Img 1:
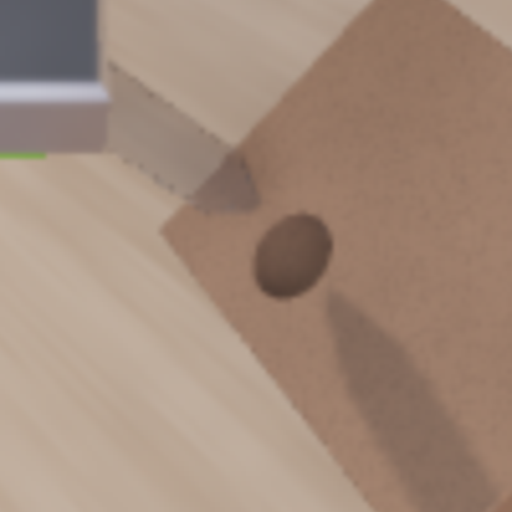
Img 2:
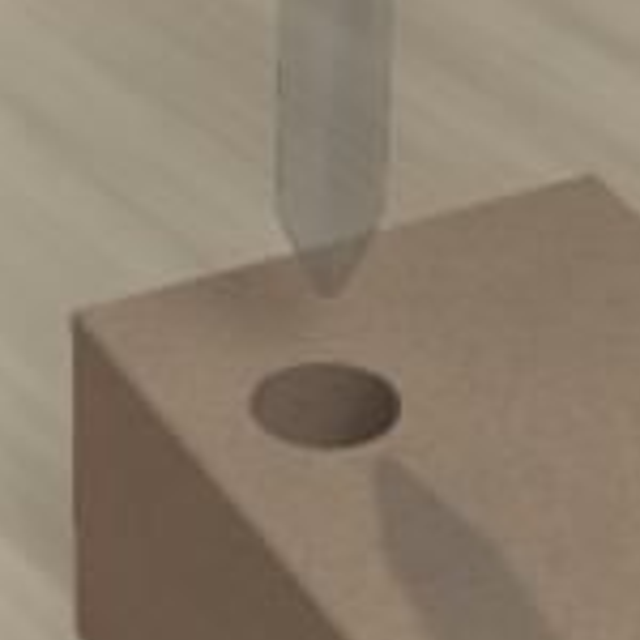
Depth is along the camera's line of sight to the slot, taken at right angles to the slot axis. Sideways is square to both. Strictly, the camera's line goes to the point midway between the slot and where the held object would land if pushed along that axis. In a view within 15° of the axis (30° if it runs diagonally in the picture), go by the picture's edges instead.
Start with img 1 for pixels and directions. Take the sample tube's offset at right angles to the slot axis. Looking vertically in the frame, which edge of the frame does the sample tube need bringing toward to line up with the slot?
The bottom edge
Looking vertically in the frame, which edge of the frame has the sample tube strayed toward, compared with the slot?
The top edge
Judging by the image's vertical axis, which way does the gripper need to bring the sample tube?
Down
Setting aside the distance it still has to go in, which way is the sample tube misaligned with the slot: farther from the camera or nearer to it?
Farther
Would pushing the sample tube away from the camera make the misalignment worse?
Yes
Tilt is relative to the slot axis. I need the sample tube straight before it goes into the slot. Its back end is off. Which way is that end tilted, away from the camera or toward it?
Toward the camera.
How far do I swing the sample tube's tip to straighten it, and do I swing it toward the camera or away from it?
2°, toward the camera
